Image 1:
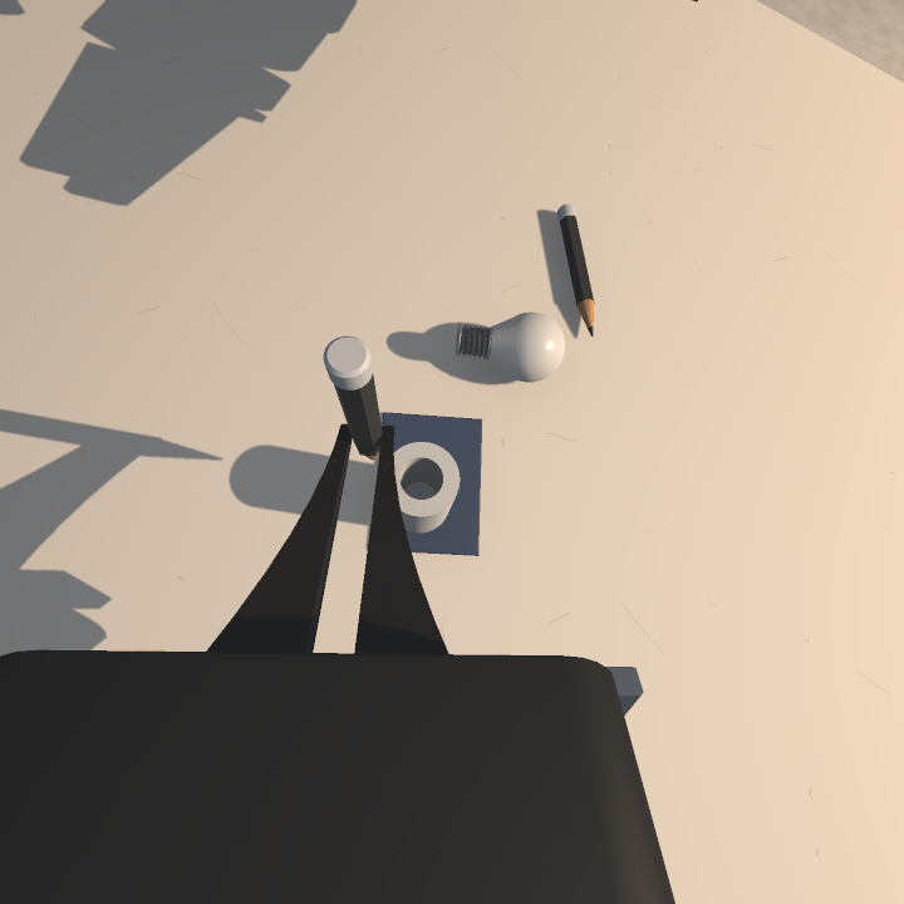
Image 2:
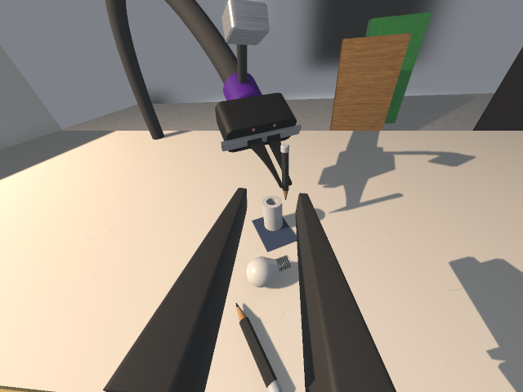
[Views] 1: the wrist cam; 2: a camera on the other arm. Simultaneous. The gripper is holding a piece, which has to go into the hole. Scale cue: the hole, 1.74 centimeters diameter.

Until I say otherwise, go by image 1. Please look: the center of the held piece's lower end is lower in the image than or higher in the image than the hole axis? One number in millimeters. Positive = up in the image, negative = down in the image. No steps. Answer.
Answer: 8
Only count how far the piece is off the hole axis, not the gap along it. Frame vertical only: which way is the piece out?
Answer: Toward the top
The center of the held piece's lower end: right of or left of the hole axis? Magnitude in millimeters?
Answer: 20 mm left
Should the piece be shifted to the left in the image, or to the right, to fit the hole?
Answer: It should be shifted to the right.
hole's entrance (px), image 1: (421, 478)
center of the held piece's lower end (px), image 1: (373, 459)
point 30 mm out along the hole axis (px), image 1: (423, 457)
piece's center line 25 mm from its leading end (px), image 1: (368, 439)
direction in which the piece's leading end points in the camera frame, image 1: [-0.08, 0.29, 0.95]
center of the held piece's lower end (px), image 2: (285, 200)
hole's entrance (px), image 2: (271, 201)
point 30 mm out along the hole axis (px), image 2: (270, 185)
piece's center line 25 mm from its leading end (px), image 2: (285, 186)
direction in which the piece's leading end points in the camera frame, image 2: [0.07, 0.78, 0.62]
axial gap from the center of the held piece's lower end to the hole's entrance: 0 mm
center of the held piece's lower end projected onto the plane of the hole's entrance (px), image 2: (285, 200)
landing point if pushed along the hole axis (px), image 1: (373, 459)
